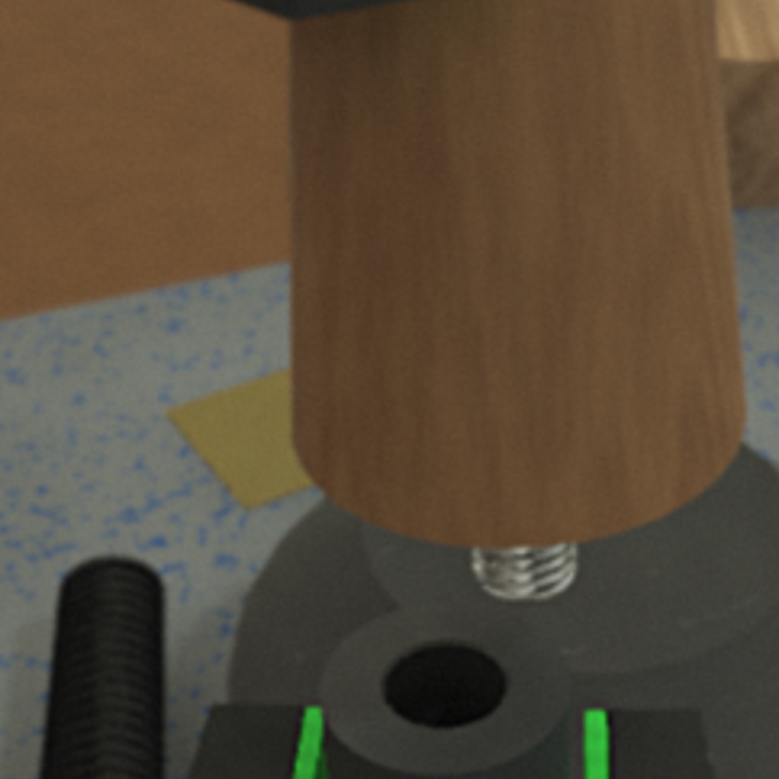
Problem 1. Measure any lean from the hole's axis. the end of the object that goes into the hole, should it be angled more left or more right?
left

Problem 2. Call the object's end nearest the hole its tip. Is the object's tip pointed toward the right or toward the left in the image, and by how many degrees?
Toward the right, 1.9°

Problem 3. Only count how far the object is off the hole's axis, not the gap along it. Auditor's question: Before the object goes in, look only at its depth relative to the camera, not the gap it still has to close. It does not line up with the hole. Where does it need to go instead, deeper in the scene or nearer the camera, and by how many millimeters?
Nearer the camera, 7.2 mm

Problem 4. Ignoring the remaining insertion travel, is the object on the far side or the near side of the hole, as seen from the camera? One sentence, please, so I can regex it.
It is on the far side.

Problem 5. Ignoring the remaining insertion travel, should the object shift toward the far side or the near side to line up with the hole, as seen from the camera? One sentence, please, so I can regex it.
It should shift toward the near side.

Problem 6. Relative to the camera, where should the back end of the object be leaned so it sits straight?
Away from the camera

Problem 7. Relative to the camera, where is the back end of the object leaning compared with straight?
Toward the camera

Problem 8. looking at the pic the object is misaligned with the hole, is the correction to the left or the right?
to the left
